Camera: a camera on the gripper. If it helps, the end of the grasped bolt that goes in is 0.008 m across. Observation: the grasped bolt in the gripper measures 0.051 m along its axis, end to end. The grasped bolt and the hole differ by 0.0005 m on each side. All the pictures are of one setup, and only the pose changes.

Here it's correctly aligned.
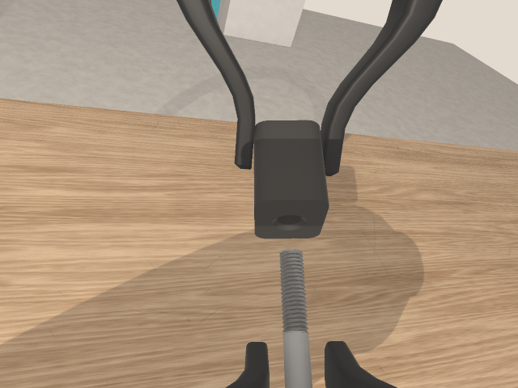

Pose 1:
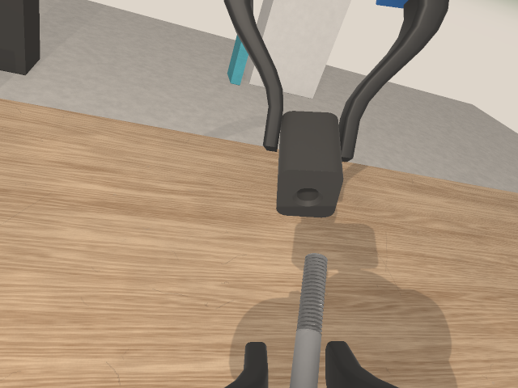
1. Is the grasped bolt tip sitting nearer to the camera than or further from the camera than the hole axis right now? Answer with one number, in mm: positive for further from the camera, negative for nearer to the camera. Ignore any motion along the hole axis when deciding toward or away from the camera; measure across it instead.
-4
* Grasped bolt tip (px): (316, 258)
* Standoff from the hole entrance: 29 mm

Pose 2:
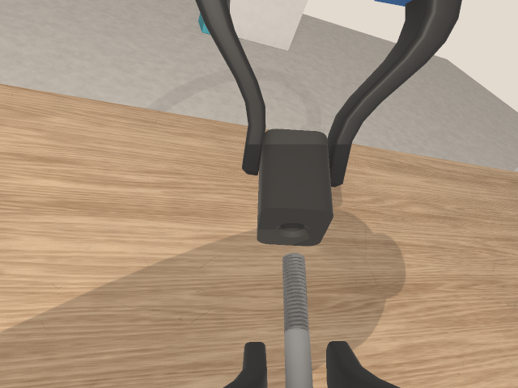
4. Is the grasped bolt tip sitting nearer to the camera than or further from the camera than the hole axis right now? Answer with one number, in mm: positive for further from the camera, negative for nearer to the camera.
1
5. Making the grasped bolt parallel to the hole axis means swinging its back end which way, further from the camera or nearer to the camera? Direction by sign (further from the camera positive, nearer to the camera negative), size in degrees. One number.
9
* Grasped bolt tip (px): (293, 258)
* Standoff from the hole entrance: 10 mm

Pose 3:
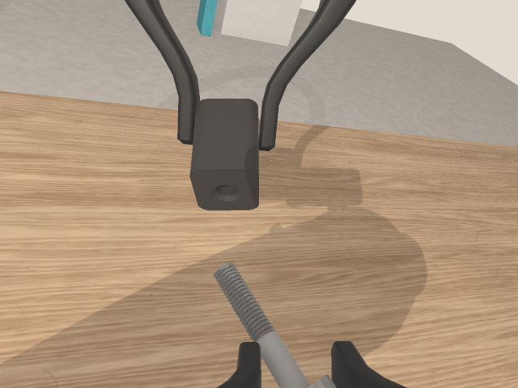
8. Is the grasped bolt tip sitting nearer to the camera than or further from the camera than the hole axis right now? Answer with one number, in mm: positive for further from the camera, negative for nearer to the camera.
-2
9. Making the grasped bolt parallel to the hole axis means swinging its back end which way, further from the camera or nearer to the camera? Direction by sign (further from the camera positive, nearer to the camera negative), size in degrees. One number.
7
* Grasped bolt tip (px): (223, 269)
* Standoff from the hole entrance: 31 mm

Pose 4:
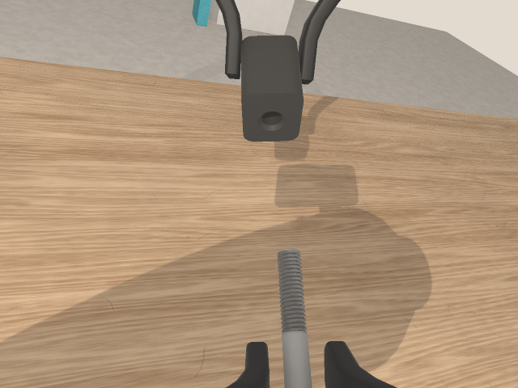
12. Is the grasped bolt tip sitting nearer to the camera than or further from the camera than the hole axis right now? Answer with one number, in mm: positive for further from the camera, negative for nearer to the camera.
-2
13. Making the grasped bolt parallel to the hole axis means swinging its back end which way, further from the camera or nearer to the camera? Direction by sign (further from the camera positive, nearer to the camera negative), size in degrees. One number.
0
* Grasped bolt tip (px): (288, 252)
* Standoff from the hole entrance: 59 mm

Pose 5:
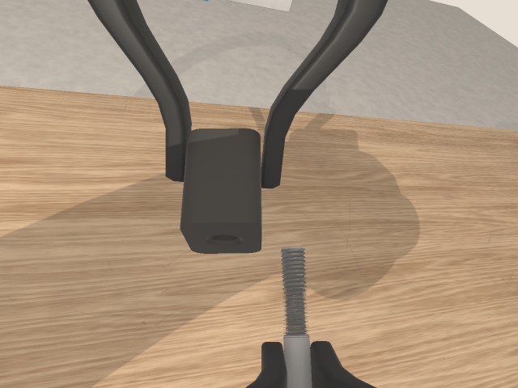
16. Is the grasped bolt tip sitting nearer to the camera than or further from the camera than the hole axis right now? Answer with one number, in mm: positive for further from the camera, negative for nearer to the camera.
-2
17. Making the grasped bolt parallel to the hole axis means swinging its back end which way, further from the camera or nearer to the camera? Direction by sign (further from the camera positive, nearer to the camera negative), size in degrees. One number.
-8
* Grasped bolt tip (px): (292, 248)
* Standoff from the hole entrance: 3 mm
